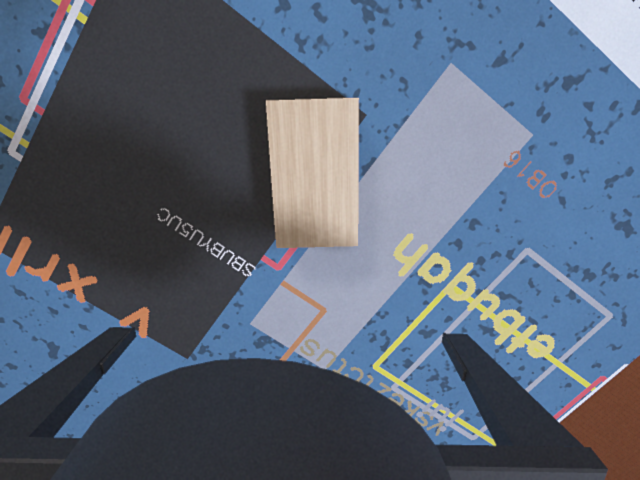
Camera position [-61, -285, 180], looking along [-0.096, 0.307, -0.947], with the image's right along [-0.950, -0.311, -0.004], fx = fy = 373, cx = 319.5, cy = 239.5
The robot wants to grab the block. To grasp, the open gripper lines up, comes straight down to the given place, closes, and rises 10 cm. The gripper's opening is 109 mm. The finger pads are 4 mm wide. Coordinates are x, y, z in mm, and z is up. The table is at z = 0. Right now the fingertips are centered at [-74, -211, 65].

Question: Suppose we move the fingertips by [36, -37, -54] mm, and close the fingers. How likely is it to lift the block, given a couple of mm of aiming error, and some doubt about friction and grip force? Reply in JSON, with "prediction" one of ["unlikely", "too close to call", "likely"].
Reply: {"prediction": "likely"}

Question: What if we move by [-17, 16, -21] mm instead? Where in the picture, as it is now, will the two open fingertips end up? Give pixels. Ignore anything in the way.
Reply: [193, 345] and [447, 349]

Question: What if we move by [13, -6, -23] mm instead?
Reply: [132, 277] and [400, 282]

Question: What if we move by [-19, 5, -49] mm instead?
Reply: [220, 294] and [443, 299]

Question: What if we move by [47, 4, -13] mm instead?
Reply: [26, 286] and [312, 291]

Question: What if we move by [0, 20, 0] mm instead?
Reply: [127, 375] and [419, 381]

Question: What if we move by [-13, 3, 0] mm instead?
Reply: [171, 348] and [471, 354]

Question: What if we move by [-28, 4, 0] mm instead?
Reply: [210, 362] and [507, 367]
